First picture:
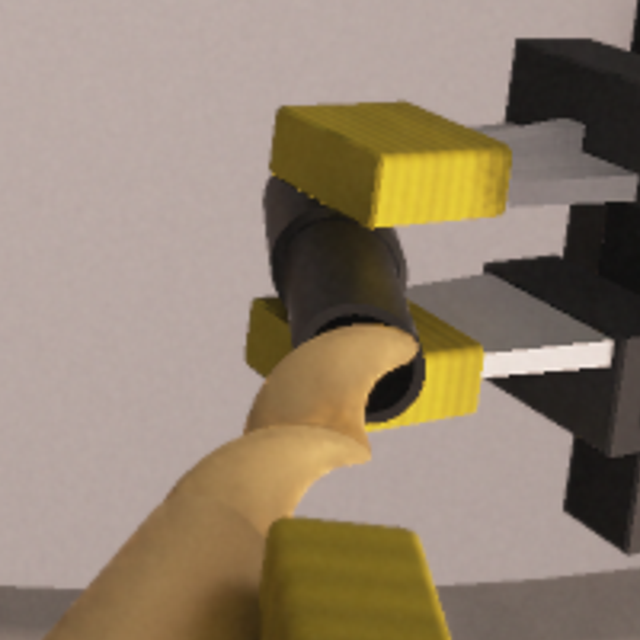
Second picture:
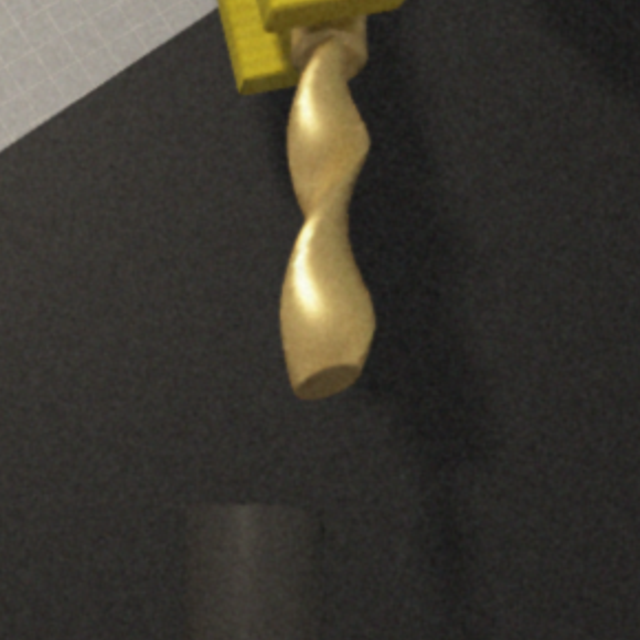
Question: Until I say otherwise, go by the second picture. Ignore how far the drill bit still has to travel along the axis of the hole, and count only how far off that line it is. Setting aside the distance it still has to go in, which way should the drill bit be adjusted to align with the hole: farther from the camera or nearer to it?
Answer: Nearer

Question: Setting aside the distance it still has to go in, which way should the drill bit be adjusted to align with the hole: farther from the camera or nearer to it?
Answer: Nearer

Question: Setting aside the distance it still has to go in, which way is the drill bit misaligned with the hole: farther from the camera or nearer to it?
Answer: Farther

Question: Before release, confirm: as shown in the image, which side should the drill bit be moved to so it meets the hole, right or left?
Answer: Left

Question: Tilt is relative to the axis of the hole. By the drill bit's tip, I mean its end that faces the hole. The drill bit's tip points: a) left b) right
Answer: a

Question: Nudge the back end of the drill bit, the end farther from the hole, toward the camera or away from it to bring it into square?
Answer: Toward the camera

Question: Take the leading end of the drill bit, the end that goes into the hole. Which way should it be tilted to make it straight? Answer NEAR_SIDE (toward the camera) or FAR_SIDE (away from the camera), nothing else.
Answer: FAR_SIDE
